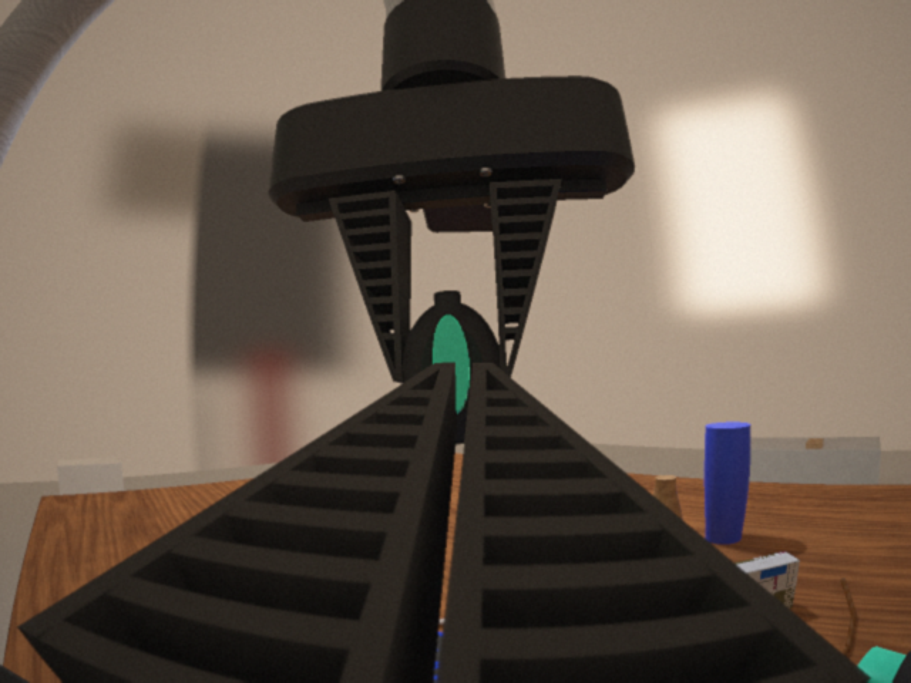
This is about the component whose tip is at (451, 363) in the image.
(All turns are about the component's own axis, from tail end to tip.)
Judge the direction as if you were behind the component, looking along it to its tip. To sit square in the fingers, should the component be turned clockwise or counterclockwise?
Counterclockwise
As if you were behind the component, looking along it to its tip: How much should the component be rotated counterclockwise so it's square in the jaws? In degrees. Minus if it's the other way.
+2
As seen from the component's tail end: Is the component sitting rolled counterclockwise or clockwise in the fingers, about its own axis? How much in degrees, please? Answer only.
Clockwise, 2 deg
